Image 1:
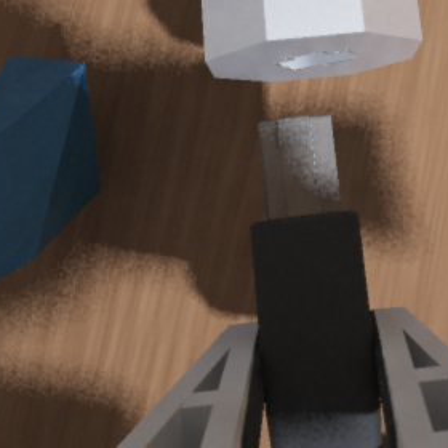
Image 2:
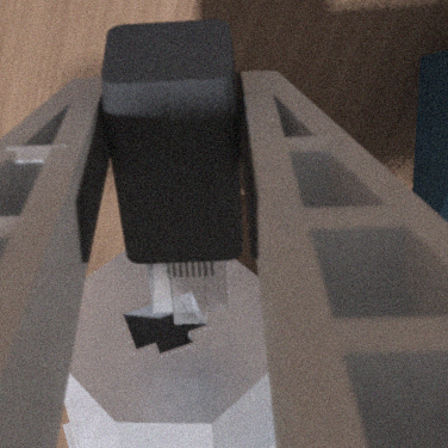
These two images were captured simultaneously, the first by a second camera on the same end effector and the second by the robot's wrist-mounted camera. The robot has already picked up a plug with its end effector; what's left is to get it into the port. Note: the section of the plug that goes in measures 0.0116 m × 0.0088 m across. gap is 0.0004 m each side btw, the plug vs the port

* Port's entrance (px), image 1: (319, 60)
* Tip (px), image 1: (295, 120)
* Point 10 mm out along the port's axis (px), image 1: (325, 119)
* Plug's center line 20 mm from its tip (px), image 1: (308, 249)
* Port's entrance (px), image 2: (164, 319)
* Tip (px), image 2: (190, 295)
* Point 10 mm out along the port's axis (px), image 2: (160, 281)
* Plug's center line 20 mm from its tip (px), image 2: (182, 205)
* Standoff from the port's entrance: 10.1 mm
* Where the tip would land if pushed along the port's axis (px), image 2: (194, 333)
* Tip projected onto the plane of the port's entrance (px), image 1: (289, 59)
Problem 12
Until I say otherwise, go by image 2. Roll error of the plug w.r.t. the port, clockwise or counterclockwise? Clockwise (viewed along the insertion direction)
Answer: Clockwise
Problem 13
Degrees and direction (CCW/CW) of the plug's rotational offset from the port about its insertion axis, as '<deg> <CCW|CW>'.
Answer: 20.4 CW
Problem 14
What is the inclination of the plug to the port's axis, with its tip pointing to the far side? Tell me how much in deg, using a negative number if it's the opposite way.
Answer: -1.2
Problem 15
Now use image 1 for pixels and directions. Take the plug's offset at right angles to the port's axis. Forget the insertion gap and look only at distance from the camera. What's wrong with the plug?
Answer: Too close to the camera.
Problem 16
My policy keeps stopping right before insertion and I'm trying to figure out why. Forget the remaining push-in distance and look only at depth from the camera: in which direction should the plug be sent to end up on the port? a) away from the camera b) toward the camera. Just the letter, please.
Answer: a
